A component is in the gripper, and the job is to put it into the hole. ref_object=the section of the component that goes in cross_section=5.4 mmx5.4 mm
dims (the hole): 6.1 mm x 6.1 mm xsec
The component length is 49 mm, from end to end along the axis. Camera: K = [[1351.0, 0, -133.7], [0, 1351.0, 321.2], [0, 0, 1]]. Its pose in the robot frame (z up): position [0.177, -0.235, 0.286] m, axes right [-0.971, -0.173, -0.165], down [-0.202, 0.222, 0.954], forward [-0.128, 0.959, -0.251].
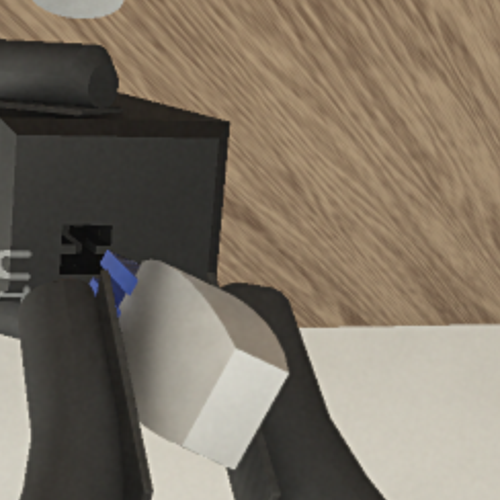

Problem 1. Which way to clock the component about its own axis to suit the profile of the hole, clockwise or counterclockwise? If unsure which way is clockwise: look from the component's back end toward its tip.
counterclockwise

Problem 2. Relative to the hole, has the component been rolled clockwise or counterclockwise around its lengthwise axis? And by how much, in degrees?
clockwise, 24 deg

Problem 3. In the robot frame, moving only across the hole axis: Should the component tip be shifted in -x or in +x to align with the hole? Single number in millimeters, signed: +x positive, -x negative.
1.2

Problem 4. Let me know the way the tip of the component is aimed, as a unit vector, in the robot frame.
[-0.07, 0.88, -0.47]

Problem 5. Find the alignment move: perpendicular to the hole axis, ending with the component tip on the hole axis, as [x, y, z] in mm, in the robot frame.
[1.2, -0.5, -1.0]

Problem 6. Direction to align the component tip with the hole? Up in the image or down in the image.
up

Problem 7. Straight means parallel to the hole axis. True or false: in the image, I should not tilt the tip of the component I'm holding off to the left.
False

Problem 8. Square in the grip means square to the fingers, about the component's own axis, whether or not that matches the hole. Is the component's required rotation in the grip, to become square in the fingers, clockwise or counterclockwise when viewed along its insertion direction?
Counterclockwise

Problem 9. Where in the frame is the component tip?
[117, 280]

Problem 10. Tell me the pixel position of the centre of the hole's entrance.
[85, 249]

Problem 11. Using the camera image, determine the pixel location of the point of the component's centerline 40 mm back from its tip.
[205, 377]

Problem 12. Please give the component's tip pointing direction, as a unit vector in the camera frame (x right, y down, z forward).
[-0.01, -0.23, 0.97]

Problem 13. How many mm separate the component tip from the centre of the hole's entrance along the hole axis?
11.4 mm

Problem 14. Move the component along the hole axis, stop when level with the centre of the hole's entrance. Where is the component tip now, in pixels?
[92, 260]
